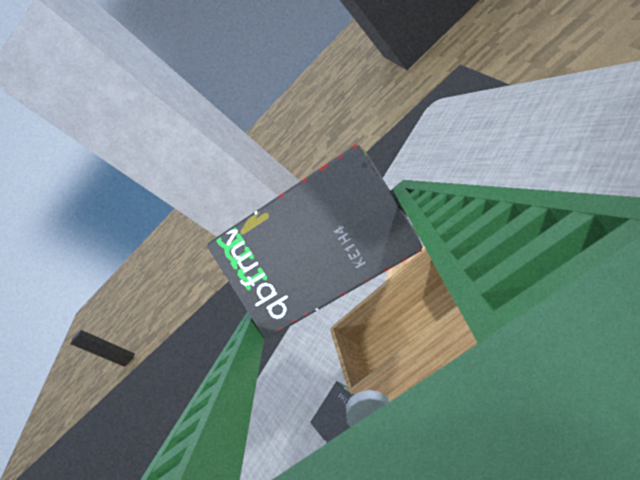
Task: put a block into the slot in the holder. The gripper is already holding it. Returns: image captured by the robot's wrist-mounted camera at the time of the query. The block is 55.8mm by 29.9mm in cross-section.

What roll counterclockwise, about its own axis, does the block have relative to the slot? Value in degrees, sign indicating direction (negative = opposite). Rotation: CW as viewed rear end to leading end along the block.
-2
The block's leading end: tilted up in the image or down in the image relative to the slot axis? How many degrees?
Down, 20 degrees
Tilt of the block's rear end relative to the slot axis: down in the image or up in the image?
Up
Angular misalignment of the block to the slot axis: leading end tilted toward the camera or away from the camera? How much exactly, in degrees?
Toward, 28 degrees
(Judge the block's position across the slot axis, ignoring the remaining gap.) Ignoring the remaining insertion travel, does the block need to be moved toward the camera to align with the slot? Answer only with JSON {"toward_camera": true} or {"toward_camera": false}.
{"toward_camera": false}
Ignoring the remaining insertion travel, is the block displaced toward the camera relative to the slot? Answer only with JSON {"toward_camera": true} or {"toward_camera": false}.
{"toward_camera": true}
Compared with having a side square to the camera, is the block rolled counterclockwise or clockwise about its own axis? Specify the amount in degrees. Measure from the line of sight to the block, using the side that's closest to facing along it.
Clockwise, 13 degrees
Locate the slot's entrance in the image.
[394, 312]
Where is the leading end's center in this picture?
[347, 285]
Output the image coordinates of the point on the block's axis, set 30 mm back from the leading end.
[299, 208]
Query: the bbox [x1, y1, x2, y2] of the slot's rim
[333, 243, 474, 387]
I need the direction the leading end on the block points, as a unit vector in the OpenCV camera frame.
[0.53, 0.85, 0.02]
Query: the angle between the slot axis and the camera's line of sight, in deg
45 degrees
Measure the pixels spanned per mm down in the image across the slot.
2.6
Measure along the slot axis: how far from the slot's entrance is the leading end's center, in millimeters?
31.8 mm
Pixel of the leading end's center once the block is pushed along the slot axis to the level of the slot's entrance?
[402, 326]
